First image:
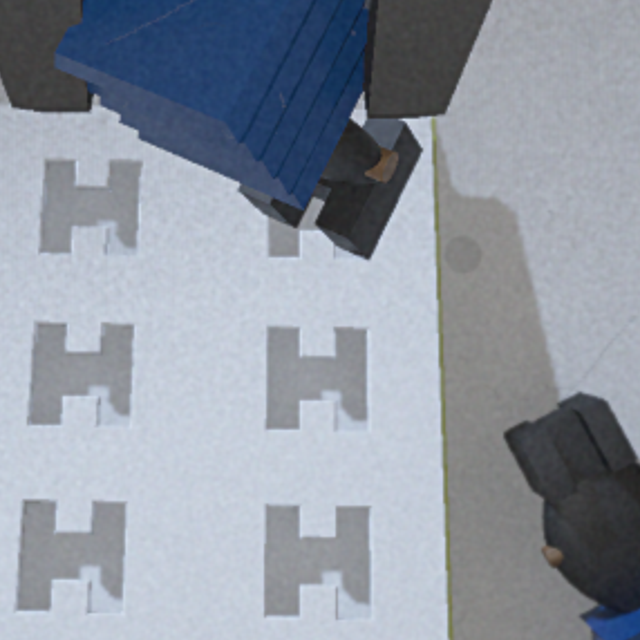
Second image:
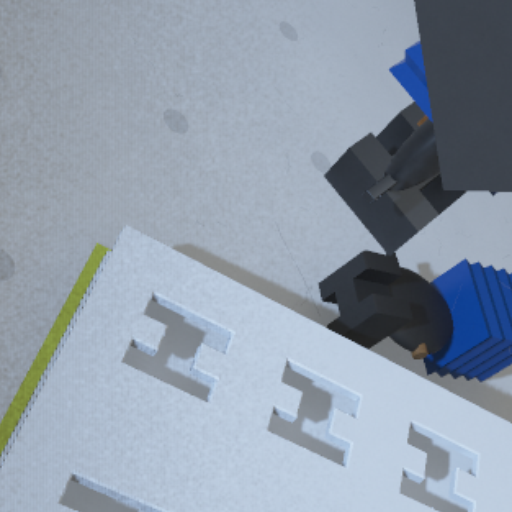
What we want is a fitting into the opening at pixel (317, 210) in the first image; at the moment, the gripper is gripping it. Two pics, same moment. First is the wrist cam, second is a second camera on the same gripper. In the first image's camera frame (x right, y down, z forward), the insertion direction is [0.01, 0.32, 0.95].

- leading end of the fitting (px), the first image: (343, 184)
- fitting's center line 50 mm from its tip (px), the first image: (215, 31)
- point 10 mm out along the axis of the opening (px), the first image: (321, 195)
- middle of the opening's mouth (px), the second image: (181, 345)
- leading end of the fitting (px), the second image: (389, 190)
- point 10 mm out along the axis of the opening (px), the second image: (205, 316)
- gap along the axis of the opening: 55.8 mm
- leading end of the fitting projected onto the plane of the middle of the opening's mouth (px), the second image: (232, 369)
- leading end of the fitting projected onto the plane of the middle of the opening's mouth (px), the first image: (318, 270)

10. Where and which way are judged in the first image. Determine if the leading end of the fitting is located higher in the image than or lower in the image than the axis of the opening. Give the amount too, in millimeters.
lower, 10.8 mm

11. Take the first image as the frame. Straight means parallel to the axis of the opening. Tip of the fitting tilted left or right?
Right

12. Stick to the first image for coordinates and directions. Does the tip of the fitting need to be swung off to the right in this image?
No.

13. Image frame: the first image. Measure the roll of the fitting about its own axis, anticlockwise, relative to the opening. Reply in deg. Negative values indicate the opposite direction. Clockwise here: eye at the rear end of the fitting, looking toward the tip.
-27

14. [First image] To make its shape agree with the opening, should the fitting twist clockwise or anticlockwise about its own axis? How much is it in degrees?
anticlockwise, 27 degrees

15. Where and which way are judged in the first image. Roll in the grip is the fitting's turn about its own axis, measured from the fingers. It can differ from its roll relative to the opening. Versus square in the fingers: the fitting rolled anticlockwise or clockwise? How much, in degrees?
clockwise, 28 degrees

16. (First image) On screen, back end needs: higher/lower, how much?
Lower, 4°

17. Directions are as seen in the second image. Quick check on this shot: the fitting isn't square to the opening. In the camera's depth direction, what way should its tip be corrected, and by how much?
Toward the camera, 20°

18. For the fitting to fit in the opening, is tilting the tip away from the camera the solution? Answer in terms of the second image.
No
